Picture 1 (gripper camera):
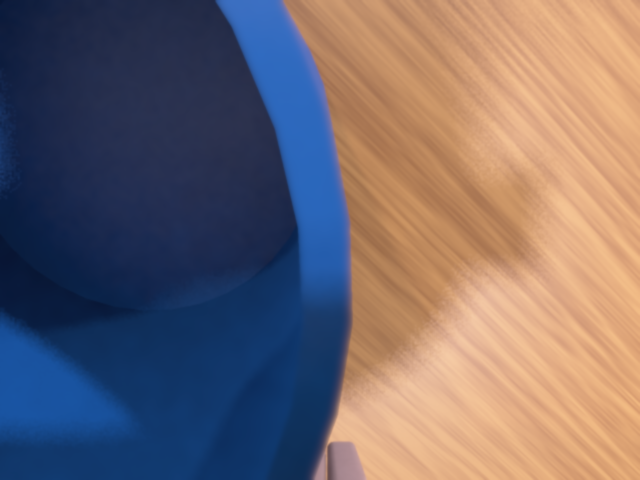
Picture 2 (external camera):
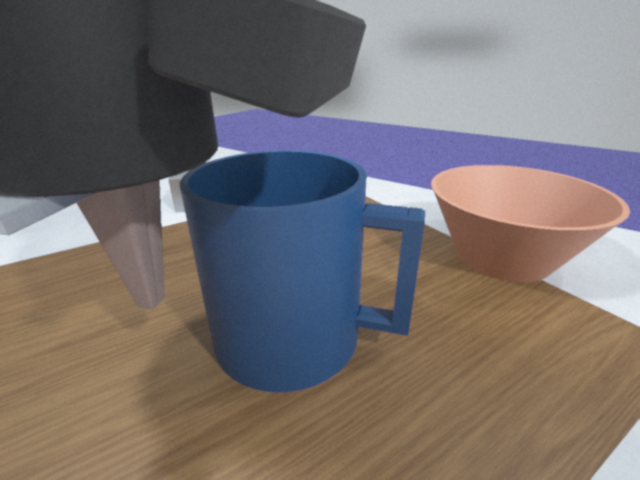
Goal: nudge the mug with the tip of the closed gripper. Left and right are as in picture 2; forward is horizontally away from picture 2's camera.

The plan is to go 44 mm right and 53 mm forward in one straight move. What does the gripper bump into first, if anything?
The mug
